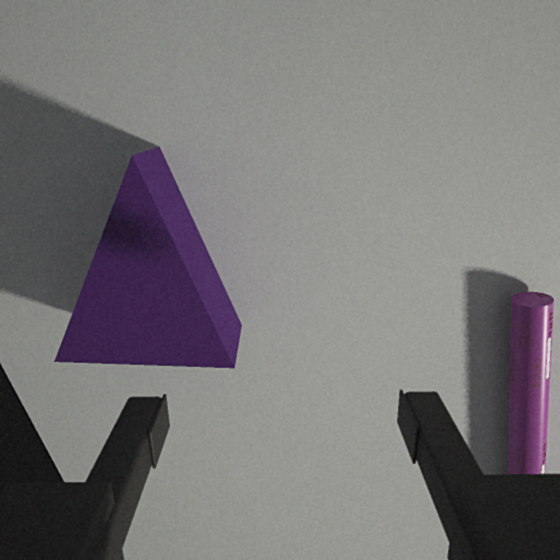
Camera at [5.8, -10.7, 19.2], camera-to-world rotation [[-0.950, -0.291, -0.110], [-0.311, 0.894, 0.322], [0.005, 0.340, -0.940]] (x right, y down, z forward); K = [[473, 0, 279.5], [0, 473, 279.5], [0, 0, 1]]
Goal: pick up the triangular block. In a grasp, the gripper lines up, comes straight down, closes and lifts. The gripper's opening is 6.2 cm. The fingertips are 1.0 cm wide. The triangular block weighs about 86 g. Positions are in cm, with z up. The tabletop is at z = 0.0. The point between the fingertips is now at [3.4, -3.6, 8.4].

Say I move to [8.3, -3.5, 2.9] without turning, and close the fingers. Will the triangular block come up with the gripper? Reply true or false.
true
